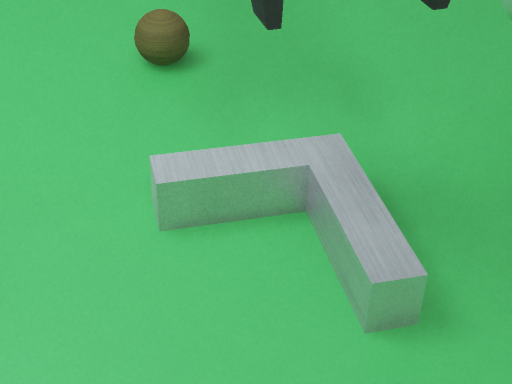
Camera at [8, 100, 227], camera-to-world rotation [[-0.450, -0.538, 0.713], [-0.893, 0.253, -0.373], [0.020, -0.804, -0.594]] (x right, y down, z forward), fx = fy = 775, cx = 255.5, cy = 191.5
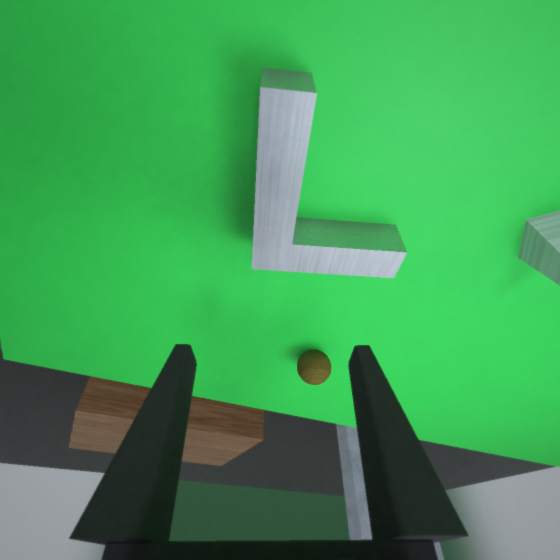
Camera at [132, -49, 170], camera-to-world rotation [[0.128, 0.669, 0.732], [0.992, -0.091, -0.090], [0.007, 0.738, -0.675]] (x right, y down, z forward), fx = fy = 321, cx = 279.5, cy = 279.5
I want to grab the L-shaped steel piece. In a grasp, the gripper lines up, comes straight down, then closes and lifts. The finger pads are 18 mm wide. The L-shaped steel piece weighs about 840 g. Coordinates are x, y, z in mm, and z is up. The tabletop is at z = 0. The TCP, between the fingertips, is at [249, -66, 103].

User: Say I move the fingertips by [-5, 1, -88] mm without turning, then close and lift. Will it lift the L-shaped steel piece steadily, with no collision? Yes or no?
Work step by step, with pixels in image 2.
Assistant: Open fingertips: [219, 215] and [330, 217]
Their height above the table: 15 mm
Way in: clear.
The fingers overlap it by 12 mm from their tips.
Width at the pads: 23 mm
Once gripped, the pads press on it head-on.
Weight: about 840 g
Center of mass: [306, 213], 19 mm horizontally from the middle of where it's gripped
The pads can hold that.
Answer: Yes

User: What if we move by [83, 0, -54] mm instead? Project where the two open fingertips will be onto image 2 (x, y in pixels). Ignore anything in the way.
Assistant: [244, 344] and [335, 345]

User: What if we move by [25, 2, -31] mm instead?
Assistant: [223, 324] and [345, 325]
